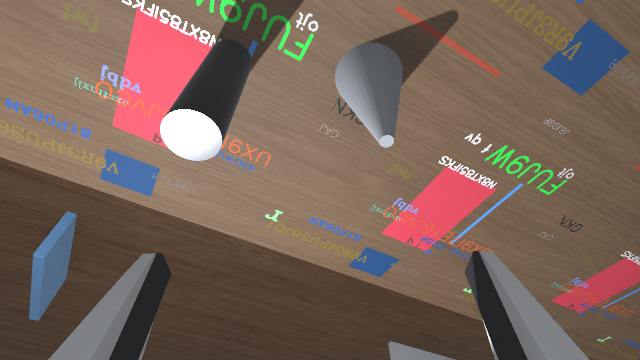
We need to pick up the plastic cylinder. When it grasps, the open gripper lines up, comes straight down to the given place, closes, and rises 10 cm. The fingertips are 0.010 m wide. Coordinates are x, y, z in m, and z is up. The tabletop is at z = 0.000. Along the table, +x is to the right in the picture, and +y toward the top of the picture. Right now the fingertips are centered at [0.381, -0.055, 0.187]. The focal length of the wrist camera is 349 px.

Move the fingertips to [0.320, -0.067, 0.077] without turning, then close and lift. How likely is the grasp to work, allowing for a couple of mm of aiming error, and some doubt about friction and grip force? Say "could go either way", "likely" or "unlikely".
likely

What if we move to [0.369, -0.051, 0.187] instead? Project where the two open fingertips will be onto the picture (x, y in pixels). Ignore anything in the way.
[119, 254] and [427, 252]

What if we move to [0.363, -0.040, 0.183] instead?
[88, 219] and [411, 217]

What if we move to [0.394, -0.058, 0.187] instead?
[213, 268] and [507, 267]

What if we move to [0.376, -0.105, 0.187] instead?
[190, 343] and [420, 342]

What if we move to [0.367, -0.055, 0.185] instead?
[123, 256] and [419, 255]

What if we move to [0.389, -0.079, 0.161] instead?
[224, 247] and [448, 246]

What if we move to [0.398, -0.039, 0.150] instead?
[239, 147] and [493, 146]

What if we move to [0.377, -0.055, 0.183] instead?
[155, 253] and [449, 252]
